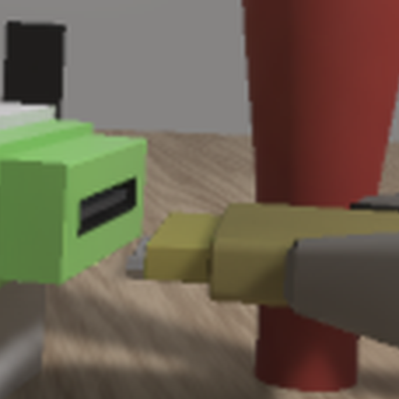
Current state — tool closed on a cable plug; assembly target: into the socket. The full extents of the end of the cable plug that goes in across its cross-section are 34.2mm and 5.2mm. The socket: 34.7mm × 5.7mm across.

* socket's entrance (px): (109, 204)
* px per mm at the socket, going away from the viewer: 1.6
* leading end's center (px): (157, 243)
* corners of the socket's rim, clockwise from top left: (79, 199), (137, 175), (135, 208), (77, 238)
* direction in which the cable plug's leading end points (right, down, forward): [-0.99, -0.05, 0.09]
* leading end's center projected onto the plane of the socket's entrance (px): (105, 238)
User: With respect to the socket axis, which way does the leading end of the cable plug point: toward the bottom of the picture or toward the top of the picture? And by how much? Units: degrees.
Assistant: down, 1.3°
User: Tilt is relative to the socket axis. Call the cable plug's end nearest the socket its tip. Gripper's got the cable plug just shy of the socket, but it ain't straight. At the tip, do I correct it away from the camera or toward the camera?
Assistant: Away
